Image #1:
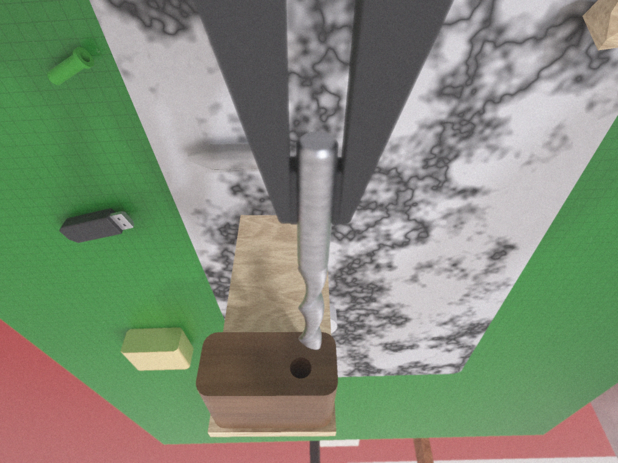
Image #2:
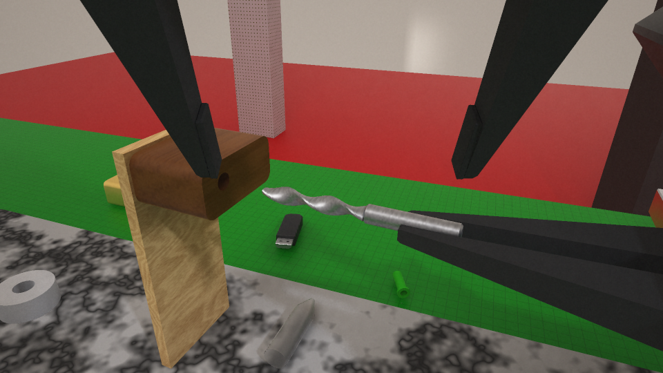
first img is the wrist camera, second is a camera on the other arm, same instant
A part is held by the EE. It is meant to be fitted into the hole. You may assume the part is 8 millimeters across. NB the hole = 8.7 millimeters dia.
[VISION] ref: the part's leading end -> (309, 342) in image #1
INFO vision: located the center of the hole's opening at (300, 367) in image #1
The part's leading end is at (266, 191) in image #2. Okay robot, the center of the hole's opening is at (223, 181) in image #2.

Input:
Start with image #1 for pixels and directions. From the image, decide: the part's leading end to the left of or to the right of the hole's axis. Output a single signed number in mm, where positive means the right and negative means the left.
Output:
3

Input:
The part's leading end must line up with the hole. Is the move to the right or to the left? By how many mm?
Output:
3 mm left

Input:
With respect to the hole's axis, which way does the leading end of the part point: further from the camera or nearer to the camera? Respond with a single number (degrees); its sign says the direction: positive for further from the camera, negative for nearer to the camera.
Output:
0

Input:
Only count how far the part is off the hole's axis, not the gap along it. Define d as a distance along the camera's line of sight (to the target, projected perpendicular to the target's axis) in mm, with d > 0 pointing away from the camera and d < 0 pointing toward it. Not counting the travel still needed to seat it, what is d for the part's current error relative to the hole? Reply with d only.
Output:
-2

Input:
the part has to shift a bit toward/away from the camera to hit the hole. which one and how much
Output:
away, 2 mm

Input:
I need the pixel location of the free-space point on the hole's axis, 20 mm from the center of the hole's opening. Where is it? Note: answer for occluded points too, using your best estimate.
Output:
(300, 345)

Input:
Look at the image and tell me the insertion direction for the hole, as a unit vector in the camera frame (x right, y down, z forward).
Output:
[-0.02, 0.67, 0.74]

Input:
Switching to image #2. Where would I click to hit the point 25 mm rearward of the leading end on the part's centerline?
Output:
(318, 202)

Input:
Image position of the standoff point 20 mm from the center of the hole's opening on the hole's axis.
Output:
(260, 189)

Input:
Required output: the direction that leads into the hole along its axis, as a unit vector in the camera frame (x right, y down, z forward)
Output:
[-0.92, -0.19, 0.36]

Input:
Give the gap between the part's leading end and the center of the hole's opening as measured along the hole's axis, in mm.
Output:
25

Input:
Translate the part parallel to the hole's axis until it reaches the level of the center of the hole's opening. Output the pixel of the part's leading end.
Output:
(219, 181)

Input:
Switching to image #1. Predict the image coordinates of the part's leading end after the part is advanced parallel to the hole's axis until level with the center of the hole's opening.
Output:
(308, 371)
